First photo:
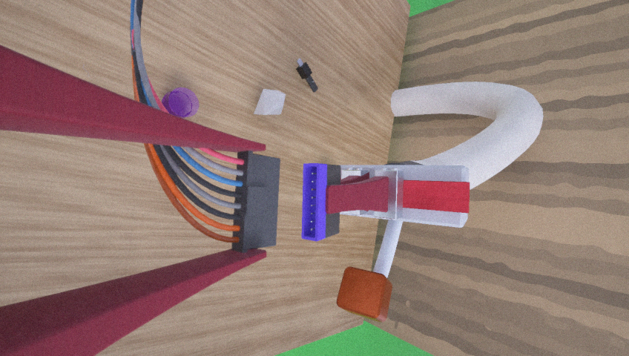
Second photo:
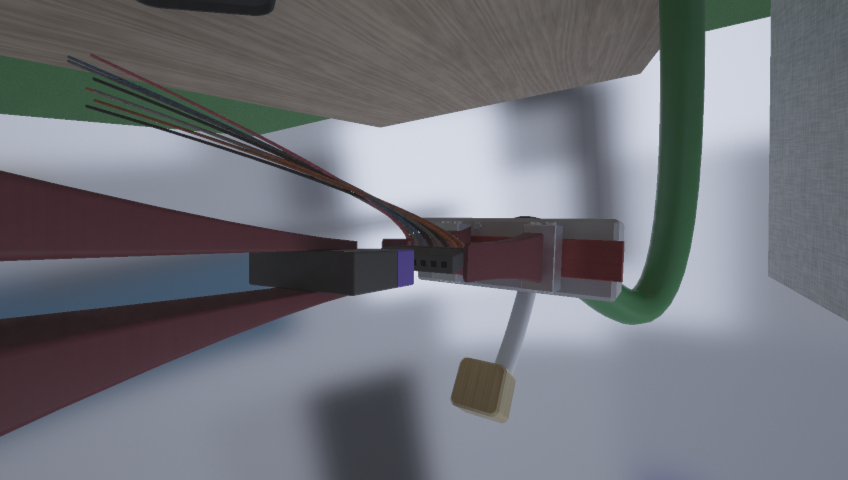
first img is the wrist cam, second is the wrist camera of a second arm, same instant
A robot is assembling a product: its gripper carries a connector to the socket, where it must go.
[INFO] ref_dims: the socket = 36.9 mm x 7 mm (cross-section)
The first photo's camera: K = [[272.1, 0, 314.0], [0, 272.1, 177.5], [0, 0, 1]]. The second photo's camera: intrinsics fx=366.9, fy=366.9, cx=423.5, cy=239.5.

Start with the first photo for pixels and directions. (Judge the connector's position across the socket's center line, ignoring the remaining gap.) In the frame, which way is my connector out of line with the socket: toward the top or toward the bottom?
top
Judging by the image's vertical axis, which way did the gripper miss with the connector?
Up
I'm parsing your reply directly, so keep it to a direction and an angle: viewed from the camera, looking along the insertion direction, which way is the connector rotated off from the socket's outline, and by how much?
counterclockwise 2°
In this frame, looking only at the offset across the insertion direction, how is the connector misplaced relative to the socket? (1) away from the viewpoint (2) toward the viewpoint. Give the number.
2
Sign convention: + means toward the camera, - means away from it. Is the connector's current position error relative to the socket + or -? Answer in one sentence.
The error is +.
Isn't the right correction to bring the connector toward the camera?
No
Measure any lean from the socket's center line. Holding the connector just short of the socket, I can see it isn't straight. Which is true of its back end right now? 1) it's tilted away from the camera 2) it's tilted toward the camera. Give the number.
1
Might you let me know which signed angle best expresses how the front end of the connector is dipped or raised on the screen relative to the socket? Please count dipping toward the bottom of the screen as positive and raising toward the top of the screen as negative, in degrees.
+6°
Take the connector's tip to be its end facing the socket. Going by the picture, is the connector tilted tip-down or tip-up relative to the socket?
tip-down
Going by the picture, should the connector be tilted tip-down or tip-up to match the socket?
tip-up
